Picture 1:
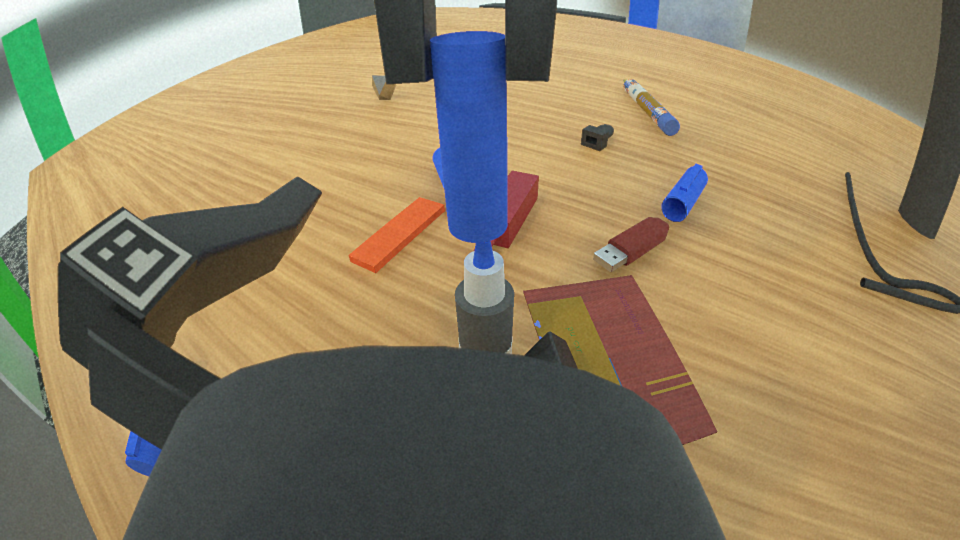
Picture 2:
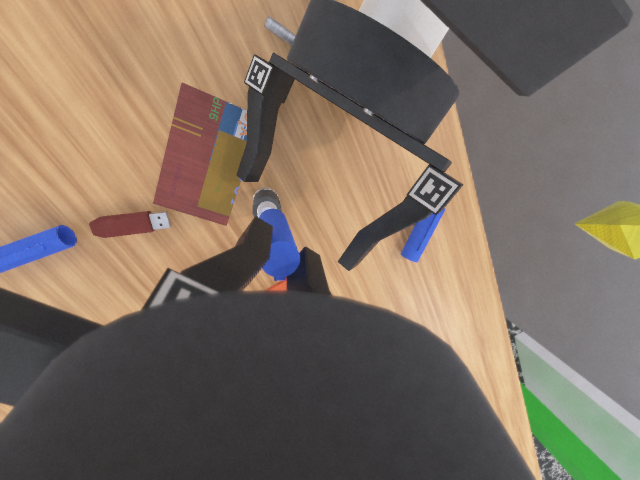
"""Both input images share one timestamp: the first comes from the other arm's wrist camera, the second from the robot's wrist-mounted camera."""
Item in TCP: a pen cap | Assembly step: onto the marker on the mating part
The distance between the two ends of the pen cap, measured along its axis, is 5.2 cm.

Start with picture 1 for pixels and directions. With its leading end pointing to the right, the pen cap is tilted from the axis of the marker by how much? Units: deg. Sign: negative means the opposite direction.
1
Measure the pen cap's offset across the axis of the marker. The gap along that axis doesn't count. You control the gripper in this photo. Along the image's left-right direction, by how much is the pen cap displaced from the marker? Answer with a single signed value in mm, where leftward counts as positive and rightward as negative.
+1.4 mm
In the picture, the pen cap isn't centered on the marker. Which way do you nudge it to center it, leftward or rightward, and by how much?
Rightward, 1.4 mm
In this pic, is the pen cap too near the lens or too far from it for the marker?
Too near
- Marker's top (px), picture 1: (483, 239)
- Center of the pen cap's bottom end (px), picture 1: (477, 225)
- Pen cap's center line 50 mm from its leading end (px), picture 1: (468, 44)
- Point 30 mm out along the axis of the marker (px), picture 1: (480, 145)
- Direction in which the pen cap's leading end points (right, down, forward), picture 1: [0.04, 0.73, 0.68]
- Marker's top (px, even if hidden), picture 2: (268, 220)
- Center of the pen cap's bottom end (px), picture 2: (272, 222)
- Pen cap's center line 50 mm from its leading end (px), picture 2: (279, 258)
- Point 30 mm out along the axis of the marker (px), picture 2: (270, 238)
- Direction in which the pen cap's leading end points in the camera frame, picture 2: [-0.20, -0.35, 0.91]
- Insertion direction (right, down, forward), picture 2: [-0.18, -0.36, 0.92]
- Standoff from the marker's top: 6.6 mm
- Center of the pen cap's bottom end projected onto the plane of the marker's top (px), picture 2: (271, 218)
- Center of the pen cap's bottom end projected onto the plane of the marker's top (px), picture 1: (478, 243)
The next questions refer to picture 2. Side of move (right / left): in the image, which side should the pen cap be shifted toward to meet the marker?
Left
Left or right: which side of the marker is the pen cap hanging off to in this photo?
right
